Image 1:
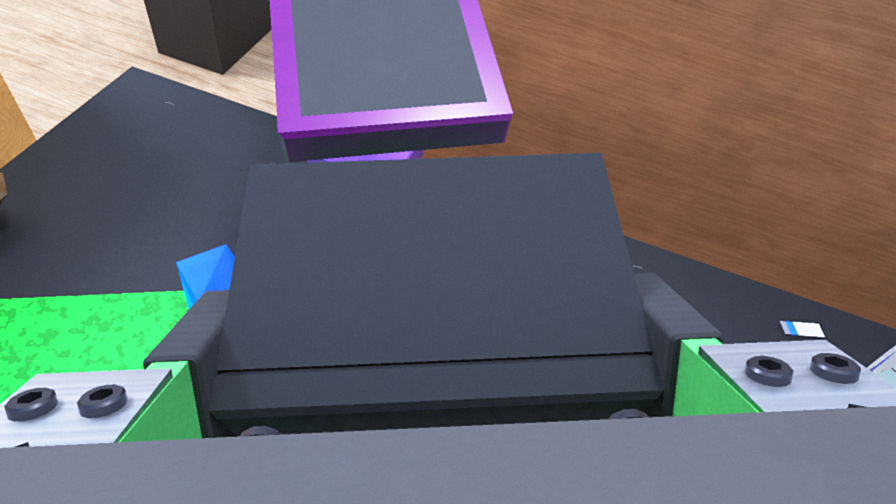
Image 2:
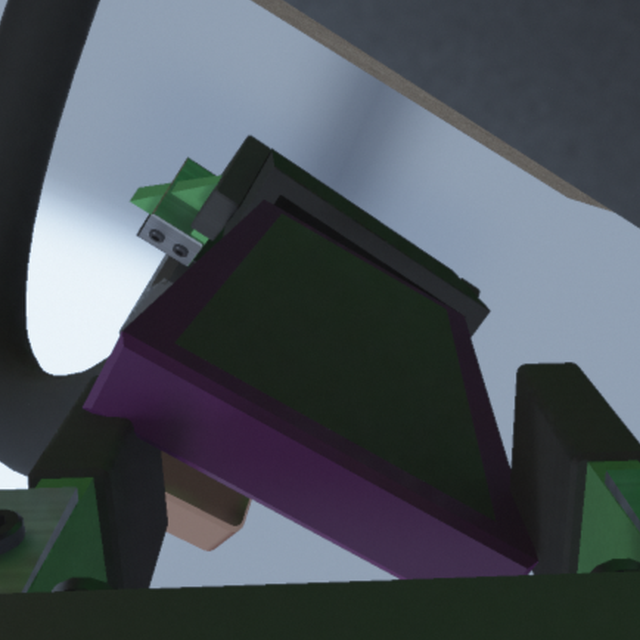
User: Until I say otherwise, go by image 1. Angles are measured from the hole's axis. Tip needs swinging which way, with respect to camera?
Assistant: Toward the camera.

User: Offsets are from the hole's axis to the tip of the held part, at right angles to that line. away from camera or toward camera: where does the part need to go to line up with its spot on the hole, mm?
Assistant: toward camera, 2.9 mm

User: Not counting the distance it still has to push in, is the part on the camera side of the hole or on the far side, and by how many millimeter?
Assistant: On the far side, 2.9 mm.

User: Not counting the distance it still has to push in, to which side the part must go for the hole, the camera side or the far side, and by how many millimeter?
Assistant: To the camera side, 2.9 mm.

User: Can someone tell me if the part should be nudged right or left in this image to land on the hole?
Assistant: It should be nudged right.

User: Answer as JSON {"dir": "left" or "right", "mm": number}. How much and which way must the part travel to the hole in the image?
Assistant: {"dir": "right", "mm": 5.8}

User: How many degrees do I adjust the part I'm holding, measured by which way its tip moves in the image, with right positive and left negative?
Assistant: -8°

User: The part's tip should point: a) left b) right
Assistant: a

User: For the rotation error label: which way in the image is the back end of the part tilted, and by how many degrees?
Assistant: Left, 8°
